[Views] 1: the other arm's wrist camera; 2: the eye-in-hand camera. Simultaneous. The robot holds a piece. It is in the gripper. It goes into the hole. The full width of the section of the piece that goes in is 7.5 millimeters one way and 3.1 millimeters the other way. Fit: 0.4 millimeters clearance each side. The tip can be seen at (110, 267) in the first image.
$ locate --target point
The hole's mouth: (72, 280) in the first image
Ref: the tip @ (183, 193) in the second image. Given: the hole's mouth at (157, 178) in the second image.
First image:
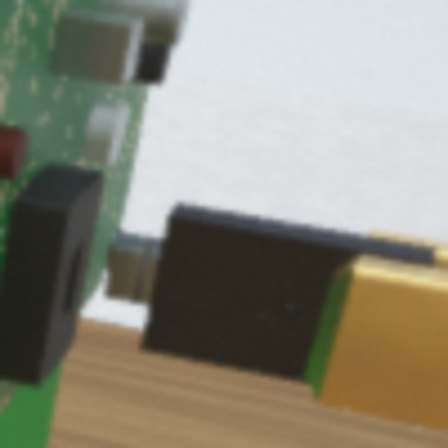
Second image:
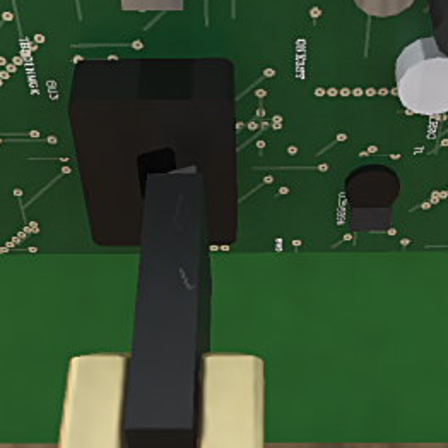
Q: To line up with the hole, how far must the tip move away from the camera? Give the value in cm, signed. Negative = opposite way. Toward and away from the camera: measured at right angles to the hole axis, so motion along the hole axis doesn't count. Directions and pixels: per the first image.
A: -0.23
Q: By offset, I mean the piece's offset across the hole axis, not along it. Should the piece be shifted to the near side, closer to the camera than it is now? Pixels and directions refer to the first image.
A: Yes
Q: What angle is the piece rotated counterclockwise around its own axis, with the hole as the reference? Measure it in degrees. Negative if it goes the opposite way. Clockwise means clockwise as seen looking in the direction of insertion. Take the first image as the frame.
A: +1
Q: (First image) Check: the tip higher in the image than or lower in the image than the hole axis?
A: Higher
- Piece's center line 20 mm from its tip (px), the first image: (298, 303)
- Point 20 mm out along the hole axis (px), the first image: (259, 316)
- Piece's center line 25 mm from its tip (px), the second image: (171, 407)
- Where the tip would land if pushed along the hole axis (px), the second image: (185, 169)
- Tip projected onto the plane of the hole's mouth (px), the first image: (80, 262)
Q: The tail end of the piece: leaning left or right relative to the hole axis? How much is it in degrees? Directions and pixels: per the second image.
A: 0°
